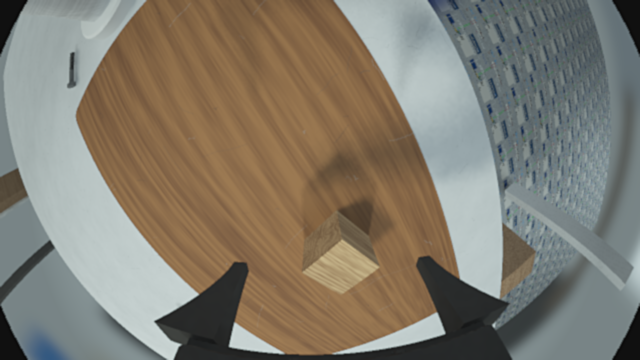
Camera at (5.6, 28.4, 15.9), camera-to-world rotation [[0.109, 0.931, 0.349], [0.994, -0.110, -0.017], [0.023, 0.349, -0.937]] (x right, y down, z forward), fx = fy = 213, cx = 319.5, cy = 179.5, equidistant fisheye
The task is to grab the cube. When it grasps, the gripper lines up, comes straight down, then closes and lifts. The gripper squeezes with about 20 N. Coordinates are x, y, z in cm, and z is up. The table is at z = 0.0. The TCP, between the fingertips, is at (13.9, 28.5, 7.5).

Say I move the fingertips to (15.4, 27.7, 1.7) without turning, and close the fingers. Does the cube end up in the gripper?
No

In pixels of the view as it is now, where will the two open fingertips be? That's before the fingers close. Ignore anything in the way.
(262, 231) and (379, 230)

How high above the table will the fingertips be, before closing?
1.7 cm
